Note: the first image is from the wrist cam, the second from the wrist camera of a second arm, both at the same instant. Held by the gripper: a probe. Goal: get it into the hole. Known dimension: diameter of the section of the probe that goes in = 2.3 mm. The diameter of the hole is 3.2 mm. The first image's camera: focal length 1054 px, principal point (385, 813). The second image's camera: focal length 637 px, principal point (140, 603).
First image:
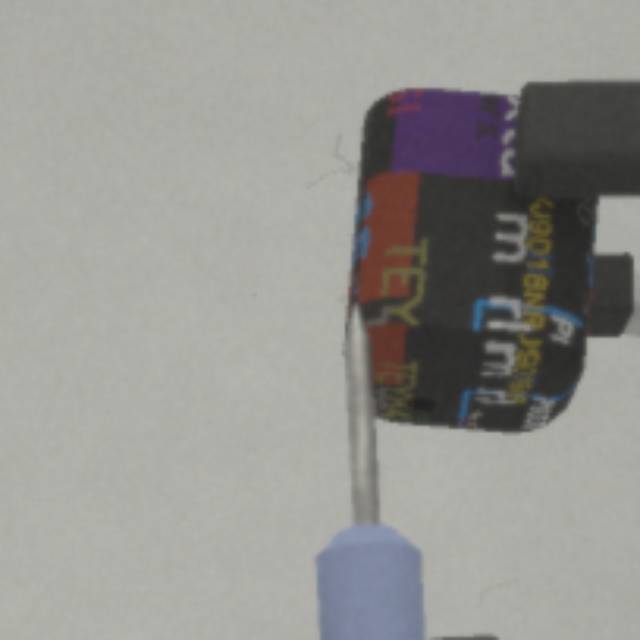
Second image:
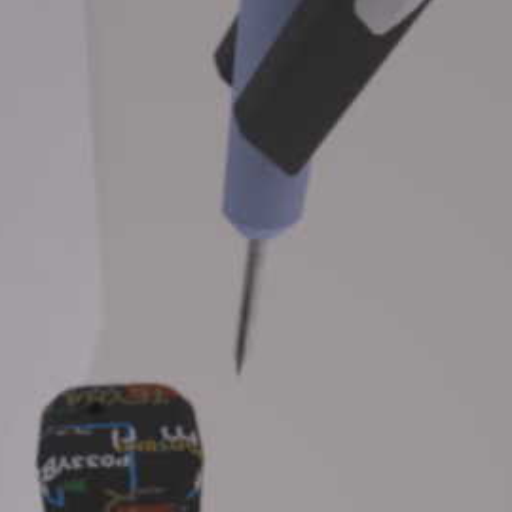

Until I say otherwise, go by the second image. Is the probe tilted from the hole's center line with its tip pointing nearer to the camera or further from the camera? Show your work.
If it were straight, the probe would be seen about 63° from end-on
It's seen about 55° from end-on
Its rear end leans 63 - 55 = 8° nearer to the camera, so its tip points further from the camera
Answer: Further
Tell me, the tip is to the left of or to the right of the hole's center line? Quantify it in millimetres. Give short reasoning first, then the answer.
Tip at (239, 377), hole at (95, 408)
Gap along the axis ≈ 0.2 mm
Pushed straight in, it lands at (239, 378)
Its miss has a component of 143.1 px to the right
Scale that way ≈ 7.33 px/mm
Offset = 143.1 / 7.33 = 19.5 mm
Answer: 19.5 mm right
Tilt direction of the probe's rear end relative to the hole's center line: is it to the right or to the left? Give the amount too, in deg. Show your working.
Tip at (239, 377)
20 mm back along its center line: (259, 225)
If it were straight, that would be at (255, 216)
The difference has a component of 2.5 px to the right
At about 8.68 px/mm, that's 2.5 / 8.68 = 0.3 mm
Its rear end leans asin(0.3 / 20) = 1° that way, so its tip points to the left
Answer: 1° right
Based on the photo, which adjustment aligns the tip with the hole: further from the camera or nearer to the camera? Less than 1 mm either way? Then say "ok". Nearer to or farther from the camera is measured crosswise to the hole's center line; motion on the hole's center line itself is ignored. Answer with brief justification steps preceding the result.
The second image: tip at (239, 377), hole at (95, 408)
The first image: tip at (355, 305), hole at (422, 404)
Let g be the gap along the axis, d the offset away from the second image's camera, and s the offset to the right in the second image
s ≈ 19.5 mm
In the second image it looks 3.0 mm out along the axis: 0.87 g + 0.49 d - 0.06 s = 3.0
In the first image it looks -6.4 mm across the axis (right is positive): -1.0 d + 0.09 s = -6.4
Solving: g = 0.2 mm, d = 8.2 mm
Answer: Nearer
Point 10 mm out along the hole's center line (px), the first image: (413, 499)
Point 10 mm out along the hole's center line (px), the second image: (89, 333)
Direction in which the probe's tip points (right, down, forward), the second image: [0.01, 0.58, 0.82]
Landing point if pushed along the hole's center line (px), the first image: (355, 303)
